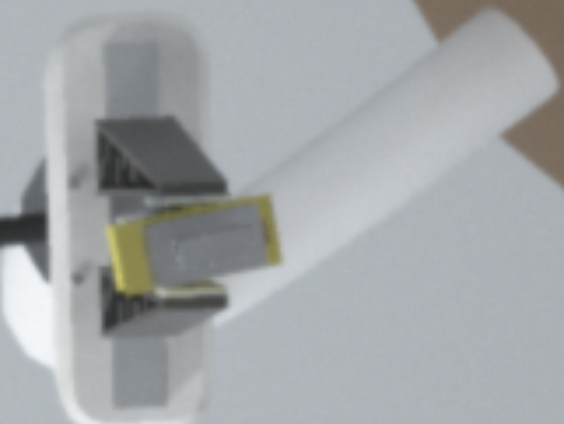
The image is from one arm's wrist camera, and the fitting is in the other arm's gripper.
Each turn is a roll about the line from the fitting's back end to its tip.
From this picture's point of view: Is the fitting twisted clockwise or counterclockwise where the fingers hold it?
counterclockwise
